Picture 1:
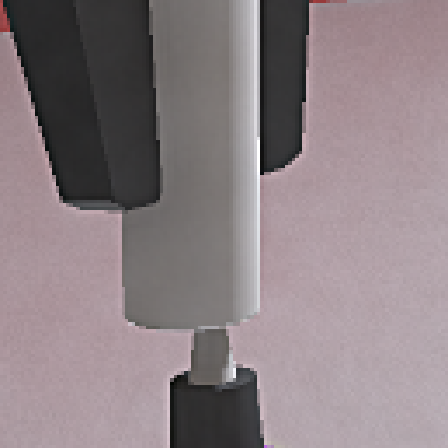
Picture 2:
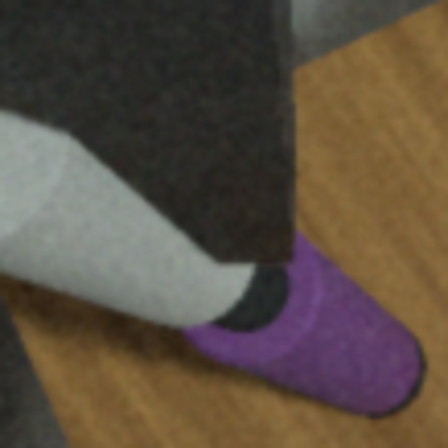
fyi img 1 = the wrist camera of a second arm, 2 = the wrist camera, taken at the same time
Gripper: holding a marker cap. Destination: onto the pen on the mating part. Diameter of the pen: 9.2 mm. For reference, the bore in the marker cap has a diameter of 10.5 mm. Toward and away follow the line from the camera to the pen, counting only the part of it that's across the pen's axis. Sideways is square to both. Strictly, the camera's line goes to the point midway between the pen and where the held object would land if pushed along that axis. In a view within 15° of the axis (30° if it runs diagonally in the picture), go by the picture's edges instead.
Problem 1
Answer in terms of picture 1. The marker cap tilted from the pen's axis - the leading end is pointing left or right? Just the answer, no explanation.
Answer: Left
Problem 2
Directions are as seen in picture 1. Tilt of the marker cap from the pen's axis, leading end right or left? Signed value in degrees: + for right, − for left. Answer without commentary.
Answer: -2.5
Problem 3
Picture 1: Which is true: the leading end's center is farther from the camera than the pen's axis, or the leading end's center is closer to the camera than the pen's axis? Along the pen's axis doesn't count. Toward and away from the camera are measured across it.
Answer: Closer
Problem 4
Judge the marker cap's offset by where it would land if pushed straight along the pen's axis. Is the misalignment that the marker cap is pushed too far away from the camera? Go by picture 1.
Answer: No
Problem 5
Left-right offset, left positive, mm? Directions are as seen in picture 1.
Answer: 1.6 mm
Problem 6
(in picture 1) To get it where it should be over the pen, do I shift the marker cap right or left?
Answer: right
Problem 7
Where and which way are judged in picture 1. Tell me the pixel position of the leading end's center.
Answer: [192, 312]
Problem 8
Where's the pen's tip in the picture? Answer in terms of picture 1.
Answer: [209, 318]
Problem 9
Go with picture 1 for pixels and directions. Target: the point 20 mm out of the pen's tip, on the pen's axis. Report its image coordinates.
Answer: [197, 113]
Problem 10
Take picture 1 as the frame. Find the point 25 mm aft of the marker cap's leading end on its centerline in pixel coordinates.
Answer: [189, 55]
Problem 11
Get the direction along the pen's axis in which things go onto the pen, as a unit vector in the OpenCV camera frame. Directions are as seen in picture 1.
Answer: [0.04, 1.00, 0.09]
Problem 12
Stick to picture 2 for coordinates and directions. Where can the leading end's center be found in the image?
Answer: [181, 252]
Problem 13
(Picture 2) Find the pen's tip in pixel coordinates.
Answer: [202, 261]
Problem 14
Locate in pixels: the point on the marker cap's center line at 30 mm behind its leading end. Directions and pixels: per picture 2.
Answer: [63, 190]
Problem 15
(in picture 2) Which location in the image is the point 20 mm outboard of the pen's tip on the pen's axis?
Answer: [127, 216]
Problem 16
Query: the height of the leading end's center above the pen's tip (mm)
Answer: 0.9 mm
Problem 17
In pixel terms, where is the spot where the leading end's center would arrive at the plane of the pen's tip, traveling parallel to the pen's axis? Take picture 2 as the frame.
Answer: [184, 254]
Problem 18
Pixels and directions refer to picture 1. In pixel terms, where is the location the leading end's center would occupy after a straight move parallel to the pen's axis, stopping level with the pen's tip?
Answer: [192, 322]
